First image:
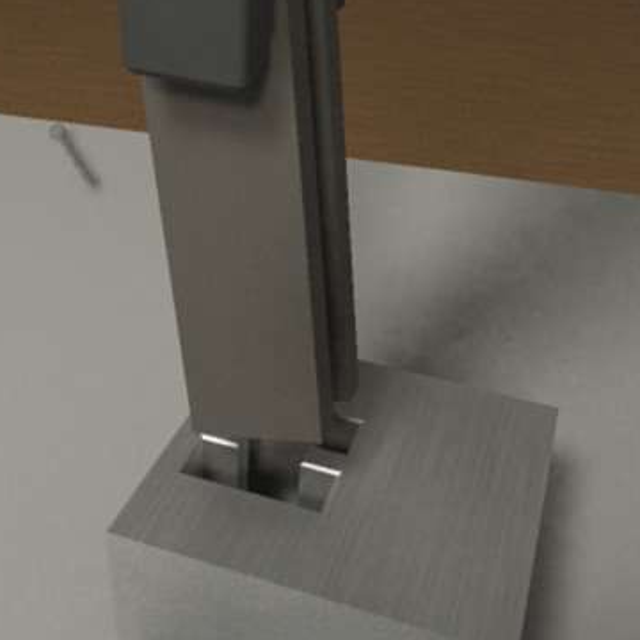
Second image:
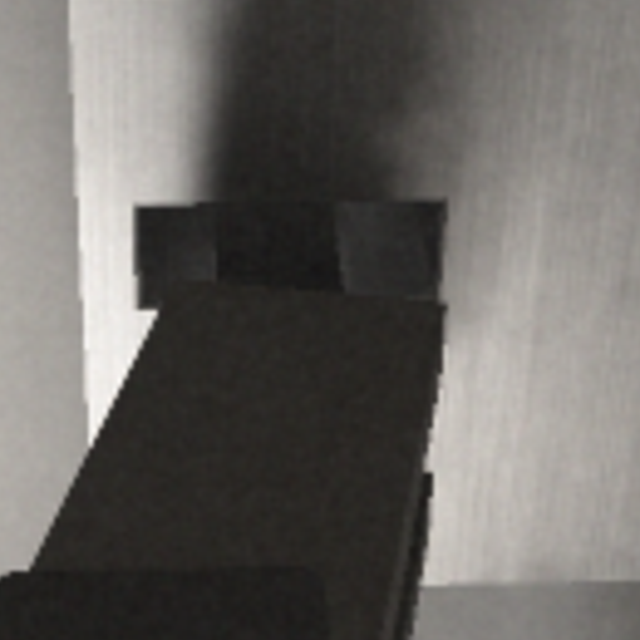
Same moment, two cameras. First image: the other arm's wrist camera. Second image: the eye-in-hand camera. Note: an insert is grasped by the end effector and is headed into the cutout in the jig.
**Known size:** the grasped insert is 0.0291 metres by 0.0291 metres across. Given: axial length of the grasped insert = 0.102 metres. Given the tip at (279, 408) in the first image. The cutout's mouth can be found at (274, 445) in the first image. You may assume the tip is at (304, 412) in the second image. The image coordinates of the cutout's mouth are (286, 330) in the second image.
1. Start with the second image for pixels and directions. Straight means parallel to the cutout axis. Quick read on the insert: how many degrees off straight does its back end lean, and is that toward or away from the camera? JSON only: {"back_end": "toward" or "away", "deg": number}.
{"back_end": "toward", "deg": 11.6}
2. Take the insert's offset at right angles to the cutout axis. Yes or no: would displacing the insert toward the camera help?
Yes
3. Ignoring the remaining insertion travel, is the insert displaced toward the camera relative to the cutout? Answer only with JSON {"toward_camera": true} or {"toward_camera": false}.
{"toward_camera": false}
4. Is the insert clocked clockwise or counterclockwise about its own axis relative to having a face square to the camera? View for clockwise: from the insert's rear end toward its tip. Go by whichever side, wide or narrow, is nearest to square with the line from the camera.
Counterclockwise
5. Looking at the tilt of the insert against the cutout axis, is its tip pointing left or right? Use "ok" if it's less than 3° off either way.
Right
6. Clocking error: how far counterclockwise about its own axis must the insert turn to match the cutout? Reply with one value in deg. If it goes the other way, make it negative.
0.3
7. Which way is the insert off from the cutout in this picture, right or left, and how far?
Right, 0.9 mm
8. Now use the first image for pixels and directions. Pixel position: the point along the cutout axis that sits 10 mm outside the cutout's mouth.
(276, 411)
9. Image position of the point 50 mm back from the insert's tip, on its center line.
(256, 182)
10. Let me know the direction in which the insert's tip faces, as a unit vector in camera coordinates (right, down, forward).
[0.09, 0.90, 0.42]
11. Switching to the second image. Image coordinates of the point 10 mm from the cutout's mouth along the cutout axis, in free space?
(292, 383)
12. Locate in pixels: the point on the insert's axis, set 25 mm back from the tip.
(268, 527)
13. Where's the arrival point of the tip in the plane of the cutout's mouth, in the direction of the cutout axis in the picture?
(296, 344)
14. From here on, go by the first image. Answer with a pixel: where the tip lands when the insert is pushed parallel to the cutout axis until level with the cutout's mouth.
(276, 451)
